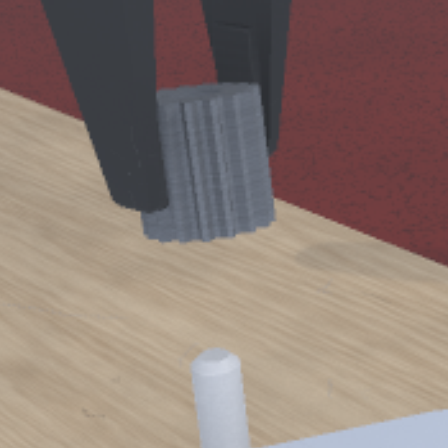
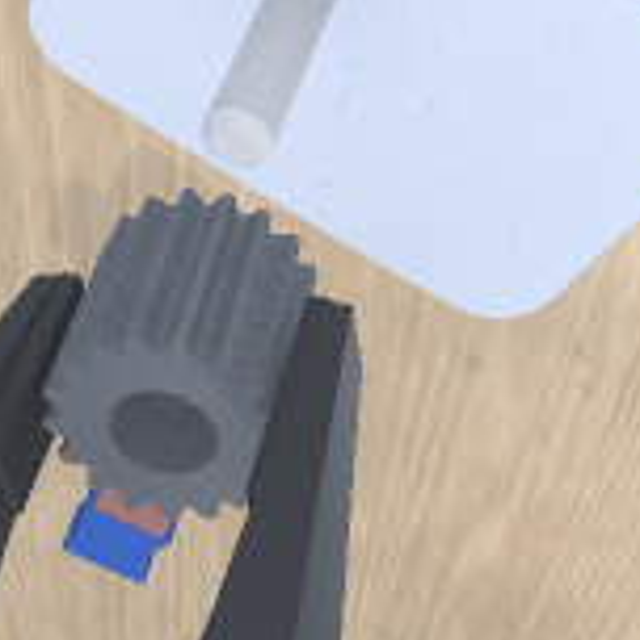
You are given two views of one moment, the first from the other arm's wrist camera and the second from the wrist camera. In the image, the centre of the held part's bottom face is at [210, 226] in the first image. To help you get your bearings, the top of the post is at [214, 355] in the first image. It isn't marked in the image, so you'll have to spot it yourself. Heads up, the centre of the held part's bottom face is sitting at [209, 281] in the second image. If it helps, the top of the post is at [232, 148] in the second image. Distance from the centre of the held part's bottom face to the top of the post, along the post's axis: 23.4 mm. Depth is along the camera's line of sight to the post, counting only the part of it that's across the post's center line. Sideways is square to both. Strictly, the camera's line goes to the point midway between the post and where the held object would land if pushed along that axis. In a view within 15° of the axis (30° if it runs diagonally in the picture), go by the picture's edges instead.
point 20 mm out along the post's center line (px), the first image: [201, 254]
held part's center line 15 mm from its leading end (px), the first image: [198, 142]
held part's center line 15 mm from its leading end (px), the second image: [180, 374]
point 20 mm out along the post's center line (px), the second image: [181, 265]
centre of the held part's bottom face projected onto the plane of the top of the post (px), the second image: [266, 141]
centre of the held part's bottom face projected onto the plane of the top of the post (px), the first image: [224, 343]

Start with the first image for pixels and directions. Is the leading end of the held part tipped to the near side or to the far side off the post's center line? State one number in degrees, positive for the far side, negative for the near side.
-10

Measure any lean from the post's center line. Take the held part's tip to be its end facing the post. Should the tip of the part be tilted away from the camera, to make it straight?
Yes

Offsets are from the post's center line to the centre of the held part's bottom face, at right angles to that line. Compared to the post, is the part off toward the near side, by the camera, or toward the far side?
Toward the far side, 4.1 mm.

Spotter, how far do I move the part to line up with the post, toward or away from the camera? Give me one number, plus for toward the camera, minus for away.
+4.1 mm

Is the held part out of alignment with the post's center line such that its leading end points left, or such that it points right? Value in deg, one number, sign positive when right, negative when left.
1

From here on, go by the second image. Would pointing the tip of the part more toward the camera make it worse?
No

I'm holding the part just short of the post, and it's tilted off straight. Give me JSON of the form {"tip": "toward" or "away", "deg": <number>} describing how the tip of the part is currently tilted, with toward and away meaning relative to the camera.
{"tip": "away", "deg": 10}

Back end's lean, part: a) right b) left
a
